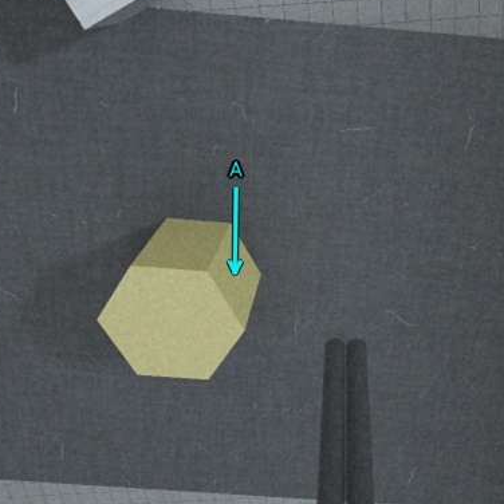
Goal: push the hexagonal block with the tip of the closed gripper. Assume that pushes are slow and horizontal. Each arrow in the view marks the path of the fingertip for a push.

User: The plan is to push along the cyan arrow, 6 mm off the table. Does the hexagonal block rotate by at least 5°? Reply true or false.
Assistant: true
